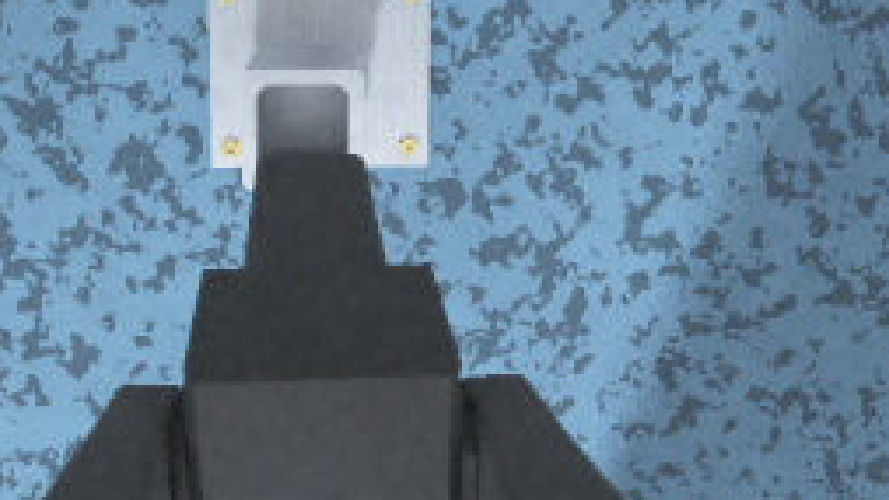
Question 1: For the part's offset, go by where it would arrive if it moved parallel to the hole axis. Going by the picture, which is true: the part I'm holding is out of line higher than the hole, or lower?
higher

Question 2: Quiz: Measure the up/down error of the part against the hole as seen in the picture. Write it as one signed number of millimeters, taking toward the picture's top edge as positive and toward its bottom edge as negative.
+2.3 mm

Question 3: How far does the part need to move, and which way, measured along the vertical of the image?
2.3 mm toward the bottom

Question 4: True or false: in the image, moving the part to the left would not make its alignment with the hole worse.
True

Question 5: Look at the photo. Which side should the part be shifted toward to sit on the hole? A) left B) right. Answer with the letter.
A

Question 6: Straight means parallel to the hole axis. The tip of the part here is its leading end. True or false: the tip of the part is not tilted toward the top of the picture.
False

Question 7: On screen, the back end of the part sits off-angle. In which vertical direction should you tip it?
Up

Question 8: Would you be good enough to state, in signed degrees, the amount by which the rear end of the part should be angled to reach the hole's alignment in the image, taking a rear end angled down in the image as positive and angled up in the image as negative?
-2°
